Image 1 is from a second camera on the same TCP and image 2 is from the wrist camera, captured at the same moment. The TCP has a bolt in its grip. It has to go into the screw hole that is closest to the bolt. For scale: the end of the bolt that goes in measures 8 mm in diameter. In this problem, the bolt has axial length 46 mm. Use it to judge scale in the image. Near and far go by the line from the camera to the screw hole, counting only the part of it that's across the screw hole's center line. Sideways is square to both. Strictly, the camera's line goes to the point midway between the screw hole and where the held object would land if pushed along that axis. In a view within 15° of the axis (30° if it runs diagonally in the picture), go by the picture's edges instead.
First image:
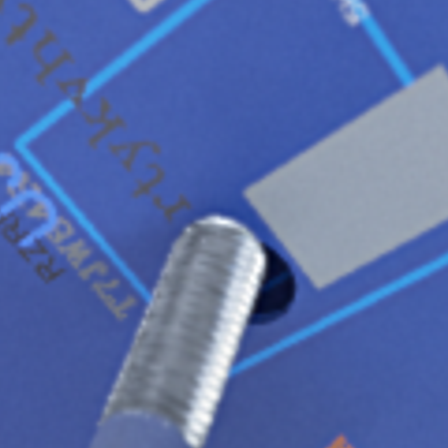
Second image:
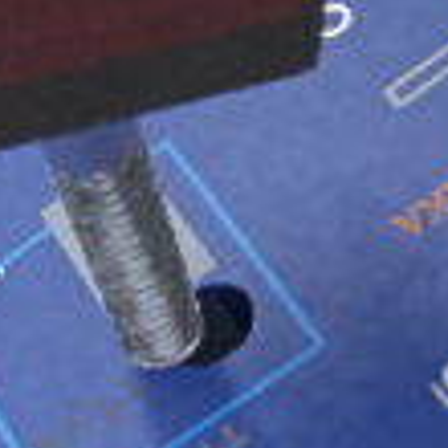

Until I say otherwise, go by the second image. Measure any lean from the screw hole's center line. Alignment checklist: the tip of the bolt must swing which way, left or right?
right

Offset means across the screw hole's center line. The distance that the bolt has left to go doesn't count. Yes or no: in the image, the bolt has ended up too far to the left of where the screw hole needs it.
Yes

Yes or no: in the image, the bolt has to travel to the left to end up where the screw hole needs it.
No
